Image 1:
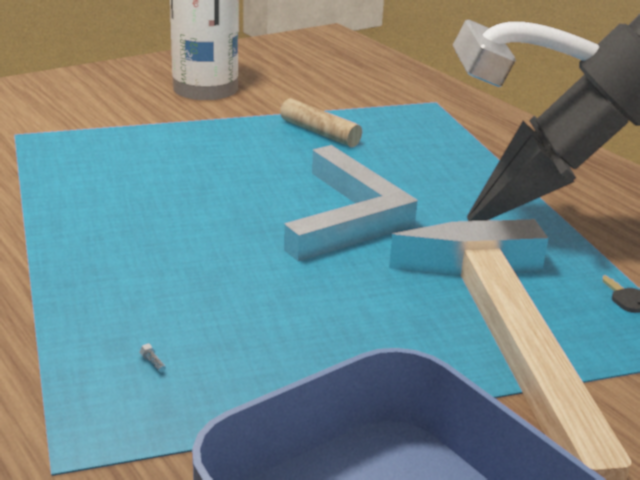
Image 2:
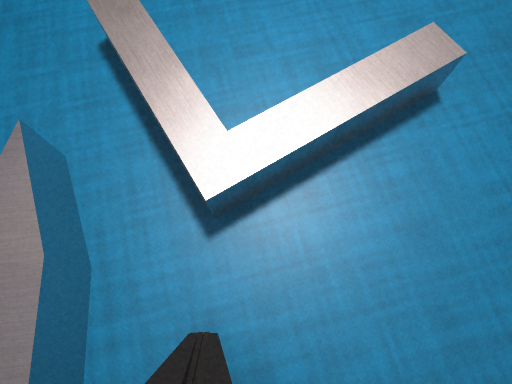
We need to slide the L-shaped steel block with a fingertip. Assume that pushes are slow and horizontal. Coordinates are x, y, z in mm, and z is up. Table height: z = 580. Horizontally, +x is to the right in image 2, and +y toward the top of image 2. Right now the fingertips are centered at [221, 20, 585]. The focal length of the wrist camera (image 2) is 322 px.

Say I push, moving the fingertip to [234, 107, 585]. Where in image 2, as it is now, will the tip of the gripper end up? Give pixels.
[245, 115]

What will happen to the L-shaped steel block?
It slides, and turns clockwise by about 15° (seen from above).
